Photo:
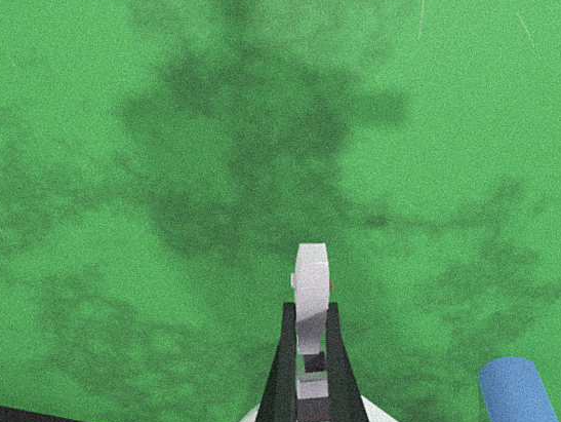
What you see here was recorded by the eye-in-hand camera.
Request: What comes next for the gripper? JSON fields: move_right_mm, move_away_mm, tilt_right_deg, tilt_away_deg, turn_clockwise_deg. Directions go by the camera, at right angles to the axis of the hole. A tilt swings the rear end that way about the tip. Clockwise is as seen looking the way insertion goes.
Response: {"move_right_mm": 2.2, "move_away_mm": 0.7, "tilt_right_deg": -2, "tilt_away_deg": 0, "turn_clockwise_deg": -3}
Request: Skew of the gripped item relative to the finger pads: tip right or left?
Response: Left
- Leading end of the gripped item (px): (307, 345)
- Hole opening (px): (315, 361)
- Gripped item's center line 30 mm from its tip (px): (312, 269)
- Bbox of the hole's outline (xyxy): [302, 351, 327, 373]
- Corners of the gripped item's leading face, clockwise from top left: (297, 337), (316, 336), (318, 354), (298, 354)
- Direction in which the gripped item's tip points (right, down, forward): [-0.02, 0.83, 0.56]
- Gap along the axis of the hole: 8.4 mm
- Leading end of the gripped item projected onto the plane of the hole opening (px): (307, 363)
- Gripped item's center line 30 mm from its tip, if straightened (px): (308, 269)
